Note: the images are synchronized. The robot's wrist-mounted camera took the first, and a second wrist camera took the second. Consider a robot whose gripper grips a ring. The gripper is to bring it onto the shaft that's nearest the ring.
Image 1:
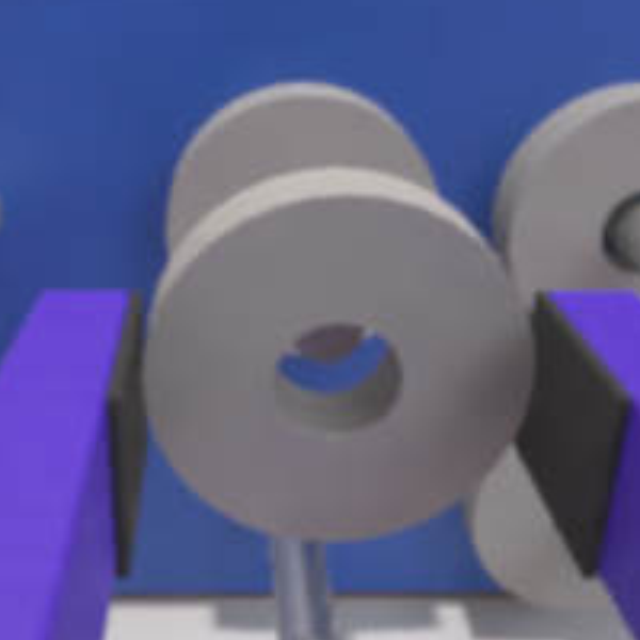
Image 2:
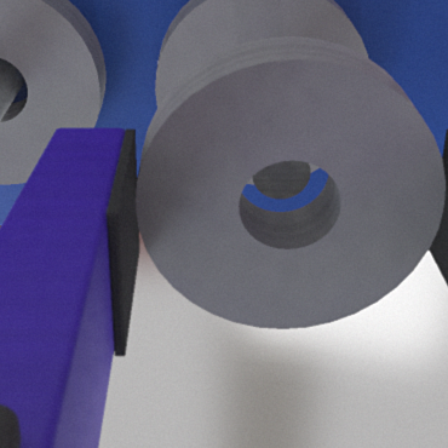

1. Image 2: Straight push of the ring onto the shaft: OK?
Yes. It's lined up and straight, so push it straight on.
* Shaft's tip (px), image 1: (327, 329)
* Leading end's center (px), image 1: (328, 341)
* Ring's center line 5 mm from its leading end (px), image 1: (333, 361)
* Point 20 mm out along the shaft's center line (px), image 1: (349, 422)
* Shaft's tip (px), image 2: (281, 173)
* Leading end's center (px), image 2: (282, 171)
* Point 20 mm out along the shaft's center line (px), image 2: (298, 252)
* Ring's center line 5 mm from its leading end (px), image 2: (286, 188)
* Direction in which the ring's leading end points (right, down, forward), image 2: [0.00, -0.41, 0.91]
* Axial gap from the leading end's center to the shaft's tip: 1 mm
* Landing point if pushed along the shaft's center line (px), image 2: (281, 168)
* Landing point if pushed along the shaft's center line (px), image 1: (326, 336)

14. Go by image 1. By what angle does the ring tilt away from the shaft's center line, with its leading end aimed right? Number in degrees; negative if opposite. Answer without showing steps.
0

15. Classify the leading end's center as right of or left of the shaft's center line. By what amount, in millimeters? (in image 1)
0 mm
